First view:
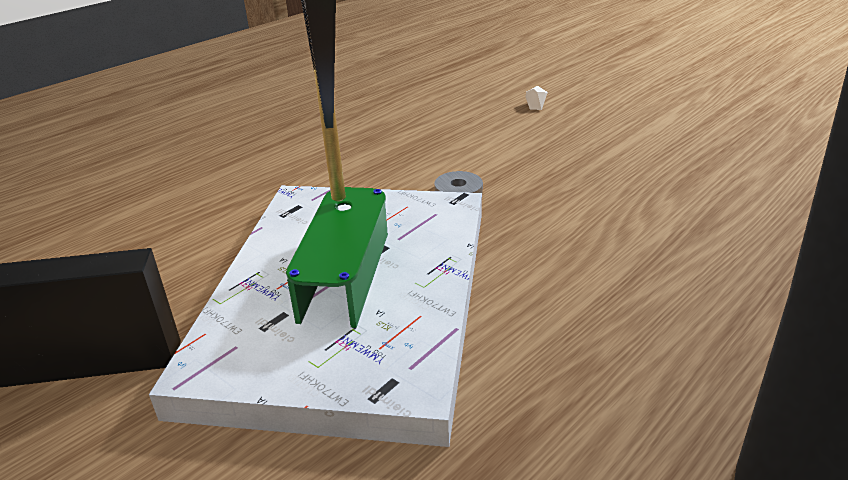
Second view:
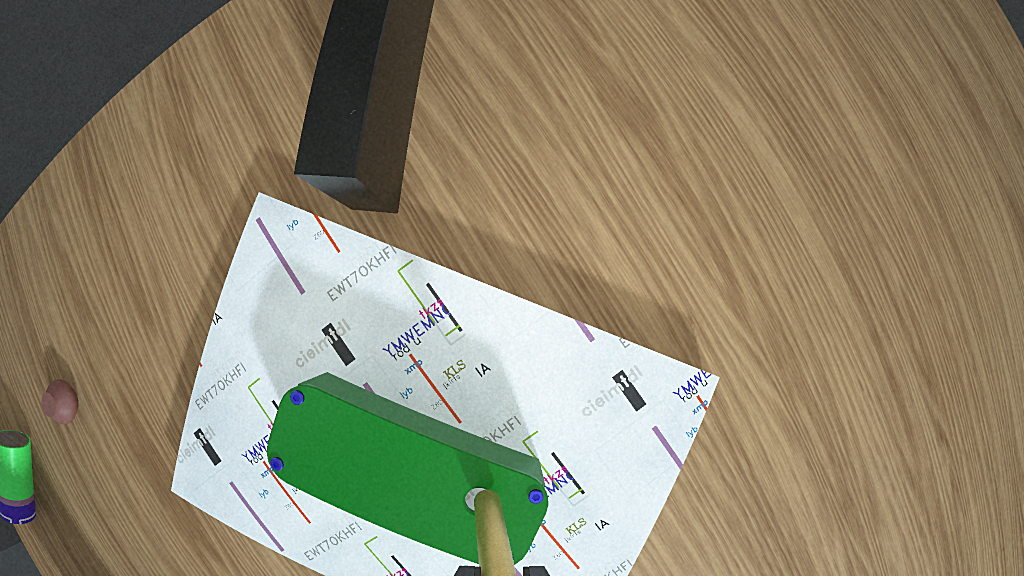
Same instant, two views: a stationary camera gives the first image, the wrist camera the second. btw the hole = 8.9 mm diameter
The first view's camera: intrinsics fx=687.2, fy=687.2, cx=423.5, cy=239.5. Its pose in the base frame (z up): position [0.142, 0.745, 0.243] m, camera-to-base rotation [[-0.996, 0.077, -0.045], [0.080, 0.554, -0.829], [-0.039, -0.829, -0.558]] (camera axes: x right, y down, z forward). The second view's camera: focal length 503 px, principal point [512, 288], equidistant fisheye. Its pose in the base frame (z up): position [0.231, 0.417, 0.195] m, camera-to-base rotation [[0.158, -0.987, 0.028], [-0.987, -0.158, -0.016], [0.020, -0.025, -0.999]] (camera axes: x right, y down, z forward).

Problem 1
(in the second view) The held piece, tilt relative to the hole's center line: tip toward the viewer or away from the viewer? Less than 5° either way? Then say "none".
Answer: none
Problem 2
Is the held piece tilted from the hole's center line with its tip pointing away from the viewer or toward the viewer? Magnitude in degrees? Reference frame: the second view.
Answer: 0°
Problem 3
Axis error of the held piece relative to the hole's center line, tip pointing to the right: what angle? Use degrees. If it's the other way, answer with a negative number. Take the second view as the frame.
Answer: -5
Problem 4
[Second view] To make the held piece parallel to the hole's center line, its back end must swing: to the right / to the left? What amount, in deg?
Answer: 5° left
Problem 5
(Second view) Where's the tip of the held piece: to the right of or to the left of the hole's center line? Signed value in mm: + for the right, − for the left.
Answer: 2.3
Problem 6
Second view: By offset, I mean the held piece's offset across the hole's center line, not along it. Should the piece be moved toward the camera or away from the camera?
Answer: away from the camera
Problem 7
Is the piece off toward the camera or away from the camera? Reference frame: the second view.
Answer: toward the camera
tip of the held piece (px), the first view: [338, 199]
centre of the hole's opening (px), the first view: [343, 205]
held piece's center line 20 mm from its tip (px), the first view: [334, 165]
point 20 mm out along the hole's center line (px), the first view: [339, 173]
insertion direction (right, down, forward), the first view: [0.04, 0.83, 0.56]
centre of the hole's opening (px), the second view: [479, 501]
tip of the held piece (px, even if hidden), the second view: [486, 500]
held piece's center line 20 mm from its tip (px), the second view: [490, 528]
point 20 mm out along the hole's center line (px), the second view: [476, 529]
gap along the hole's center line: 3.1 mm
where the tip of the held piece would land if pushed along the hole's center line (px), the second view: [487, 496]
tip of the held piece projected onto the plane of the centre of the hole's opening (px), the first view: [339, 203]
